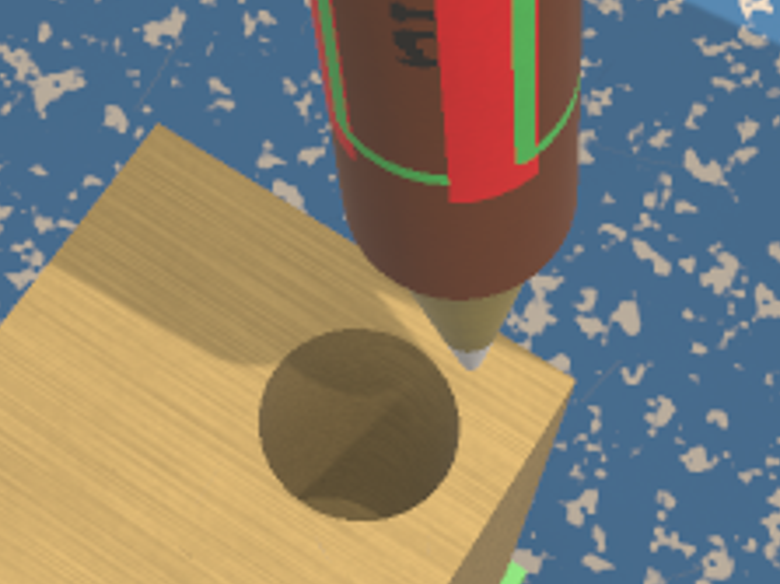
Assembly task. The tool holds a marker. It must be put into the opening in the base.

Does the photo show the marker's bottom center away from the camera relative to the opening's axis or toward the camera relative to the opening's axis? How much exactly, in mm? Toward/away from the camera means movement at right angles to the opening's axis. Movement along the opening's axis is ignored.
4 mm away

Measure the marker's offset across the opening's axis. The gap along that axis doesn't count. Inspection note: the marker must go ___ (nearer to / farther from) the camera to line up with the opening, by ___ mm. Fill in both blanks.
Nearer to, 4 mm

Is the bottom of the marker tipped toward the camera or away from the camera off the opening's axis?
Away

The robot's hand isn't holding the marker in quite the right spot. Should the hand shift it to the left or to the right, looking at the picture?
It should shift it to the left.

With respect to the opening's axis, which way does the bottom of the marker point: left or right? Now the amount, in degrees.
7 degrees right

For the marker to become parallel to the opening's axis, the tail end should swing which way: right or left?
Right

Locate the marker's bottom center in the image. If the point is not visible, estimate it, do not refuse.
[471, 360]

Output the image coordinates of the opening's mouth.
[359, 423]

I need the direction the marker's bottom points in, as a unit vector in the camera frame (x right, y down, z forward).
[0.06, 0.52, 0.85]

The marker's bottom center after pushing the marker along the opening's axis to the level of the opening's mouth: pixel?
[459, 403]

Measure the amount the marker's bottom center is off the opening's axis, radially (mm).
9
